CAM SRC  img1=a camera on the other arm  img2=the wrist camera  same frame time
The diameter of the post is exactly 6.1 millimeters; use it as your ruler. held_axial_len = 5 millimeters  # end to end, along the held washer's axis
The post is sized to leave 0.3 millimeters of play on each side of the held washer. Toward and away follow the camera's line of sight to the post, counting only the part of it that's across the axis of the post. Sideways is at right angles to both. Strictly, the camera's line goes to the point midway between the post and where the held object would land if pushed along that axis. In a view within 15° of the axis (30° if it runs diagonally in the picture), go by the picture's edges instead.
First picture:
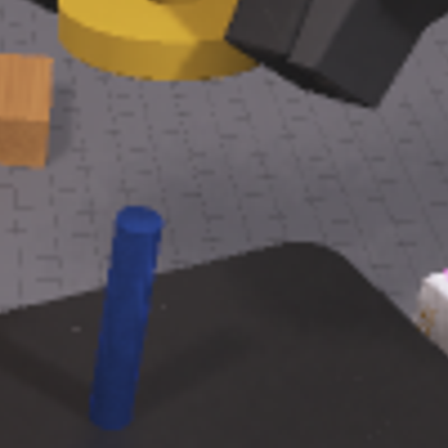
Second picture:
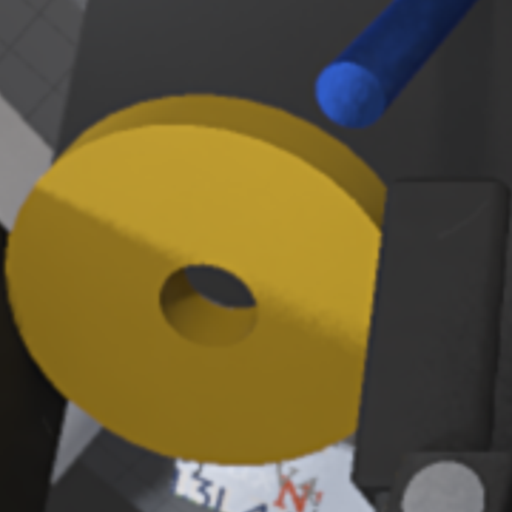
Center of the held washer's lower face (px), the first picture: [171, 33]
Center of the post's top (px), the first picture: [139, 219]
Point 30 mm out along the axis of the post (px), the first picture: [171, 10]
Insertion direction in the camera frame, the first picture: [-0.06, 0.81, 0.59]
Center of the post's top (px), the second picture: [350, 95]
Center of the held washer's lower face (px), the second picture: [231, 269]
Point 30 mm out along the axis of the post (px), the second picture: [190, 272]
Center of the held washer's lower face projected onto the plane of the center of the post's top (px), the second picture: [361, 118]
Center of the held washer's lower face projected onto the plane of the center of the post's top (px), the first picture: [144, 210]

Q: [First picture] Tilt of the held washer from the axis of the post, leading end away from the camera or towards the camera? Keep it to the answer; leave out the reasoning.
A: Towards

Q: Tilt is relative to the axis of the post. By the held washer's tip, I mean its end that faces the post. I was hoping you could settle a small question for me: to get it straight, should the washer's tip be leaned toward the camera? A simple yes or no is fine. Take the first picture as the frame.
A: No

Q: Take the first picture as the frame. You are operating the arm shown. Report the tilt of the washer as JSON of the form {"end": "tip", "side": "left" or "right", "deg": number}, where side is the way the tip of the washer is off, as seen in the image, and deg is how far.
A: {"end": "tip", "side": "right", "deg": 6}

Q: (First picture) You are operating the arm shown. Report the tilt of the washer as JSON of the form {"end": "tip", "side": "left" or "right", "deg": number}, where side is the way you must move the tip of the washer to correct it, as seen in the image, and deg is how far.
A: {"end": "tip", "side": "left", "deg": 6}

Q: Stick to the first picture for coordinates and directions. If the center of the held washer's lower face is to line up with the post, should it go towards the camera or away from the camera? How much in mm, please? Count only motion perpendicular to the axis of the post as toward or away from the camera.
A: 2 mm towards

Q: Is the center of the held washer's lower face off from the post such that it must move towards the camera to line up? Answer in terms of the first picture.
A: Yes

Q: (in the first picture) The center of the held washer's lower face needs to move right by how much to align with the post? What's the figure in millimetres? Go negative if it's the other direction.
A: 0
